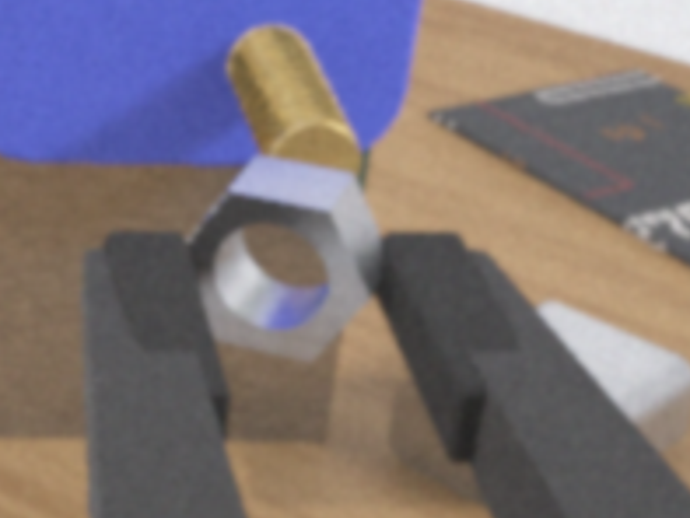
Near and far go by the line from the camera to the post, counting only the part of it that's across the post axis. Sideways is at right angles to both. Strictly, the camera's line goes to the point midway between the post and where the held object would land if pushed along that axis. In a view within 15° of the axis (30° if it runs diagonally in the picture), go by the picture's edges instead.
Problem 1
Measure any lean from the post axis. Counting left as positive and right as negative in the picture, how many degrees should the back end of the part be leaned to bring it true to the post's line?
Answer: -24°
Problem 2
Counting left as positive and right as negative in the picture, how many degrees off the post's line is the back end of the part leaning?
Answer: 24°
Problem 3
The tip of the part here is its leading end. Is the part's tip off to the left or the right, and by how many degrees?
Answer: The right, 24°
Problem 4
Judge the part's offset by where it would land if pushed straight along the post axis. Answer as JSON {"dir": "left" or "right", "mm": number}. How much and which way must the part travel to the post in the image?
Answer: {"dir": "right", "mm": 4}
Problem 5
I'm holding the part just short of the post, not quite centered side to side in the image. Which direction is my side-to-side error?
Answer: Leftward.
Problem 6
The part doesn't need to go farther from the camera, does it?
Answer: Yes, it does.
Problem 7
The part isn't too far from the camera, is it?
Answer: No, it isn't.
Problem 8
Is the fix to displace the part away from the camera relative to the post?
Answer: Yes
